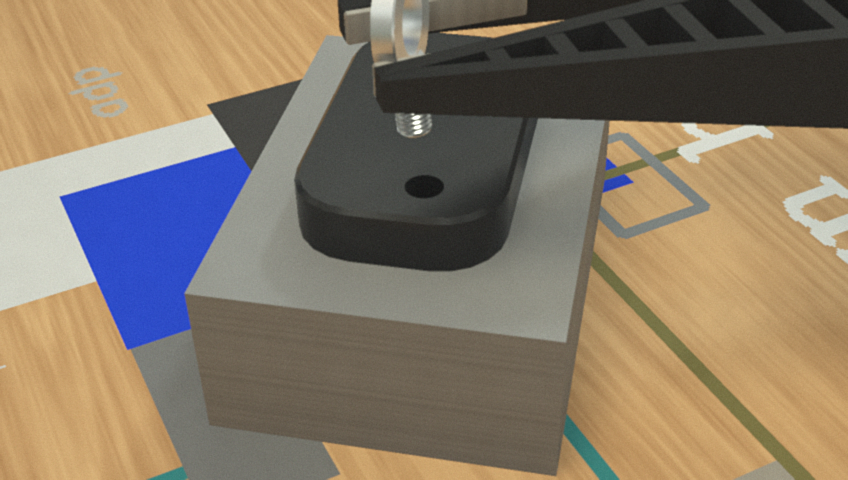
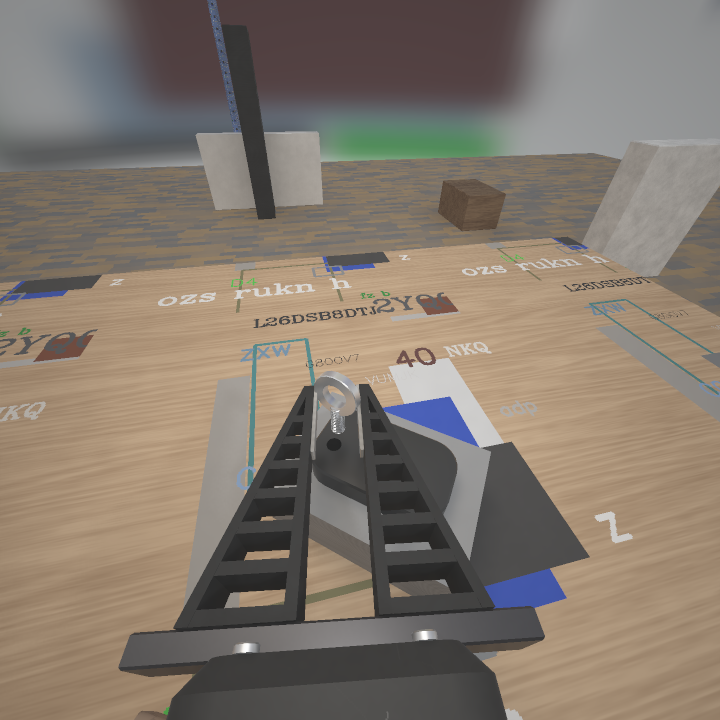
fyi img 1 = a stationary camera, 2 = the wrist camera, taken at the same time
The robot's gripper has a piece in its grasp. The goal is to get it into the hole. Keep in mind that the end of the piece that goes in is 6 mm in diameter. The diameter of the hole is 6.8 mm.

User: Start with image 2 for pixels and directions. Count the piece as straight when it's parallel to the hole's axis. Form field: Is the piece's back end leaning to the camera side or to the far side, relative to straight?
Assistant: The back end leans 5° to the far side.
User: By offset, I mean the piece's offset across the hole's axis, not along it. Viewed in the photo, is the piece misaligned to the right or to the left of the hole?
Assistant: Right
